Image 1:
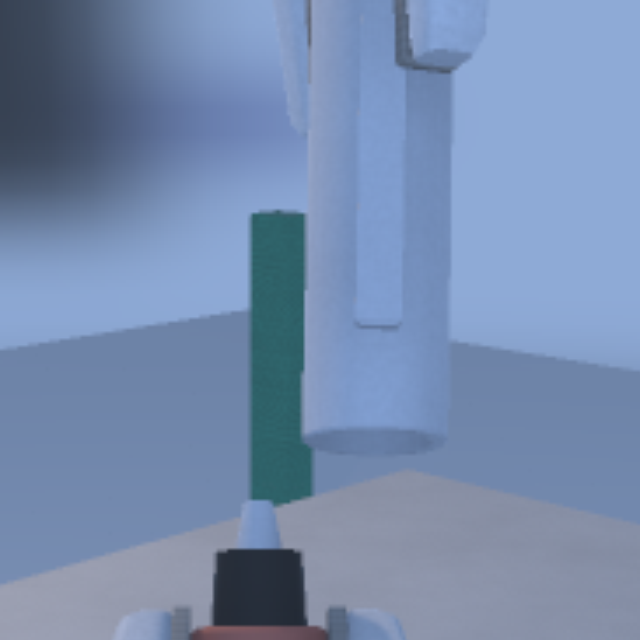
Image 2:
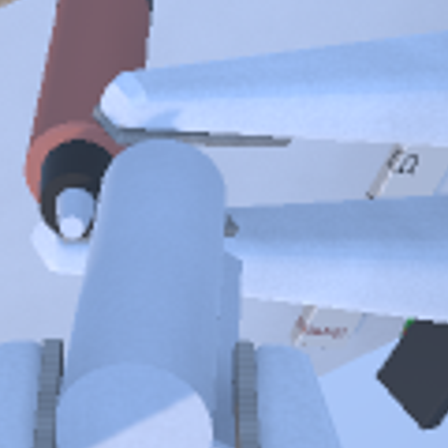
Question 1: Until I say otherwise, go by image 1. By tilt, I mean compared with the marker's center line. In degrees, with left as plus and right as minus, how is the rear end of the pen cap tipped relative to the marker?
-2°

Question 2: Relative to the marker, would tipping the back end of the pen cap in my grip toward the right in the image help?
No

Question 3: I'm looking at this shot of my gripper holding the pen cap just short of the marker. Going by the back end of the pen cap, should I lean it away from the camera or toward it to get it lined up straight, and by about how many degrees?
Toward the camera, 3°

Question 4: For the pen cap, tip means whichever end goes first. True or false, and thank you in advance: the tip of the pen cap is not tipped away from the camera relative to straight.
True

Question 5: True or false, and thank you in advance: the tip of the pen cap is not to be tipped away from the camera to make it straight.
False

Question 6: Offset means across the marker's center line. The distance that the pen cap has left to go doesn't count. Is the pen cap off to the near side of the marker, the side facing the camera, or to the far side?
near

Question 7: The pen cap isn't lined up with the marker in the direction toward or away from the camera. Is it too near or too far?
Too near

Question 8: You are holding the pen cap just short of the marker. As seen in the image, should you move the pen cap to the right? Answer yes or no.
No

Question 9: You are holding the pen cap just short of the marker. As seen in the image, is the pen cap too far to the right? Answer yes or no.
Yes

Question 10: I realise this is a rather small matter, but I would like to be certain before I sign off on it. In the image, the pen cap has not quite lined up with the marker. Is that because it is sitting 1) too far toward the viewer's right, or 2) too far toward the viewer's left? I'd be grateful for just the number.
1
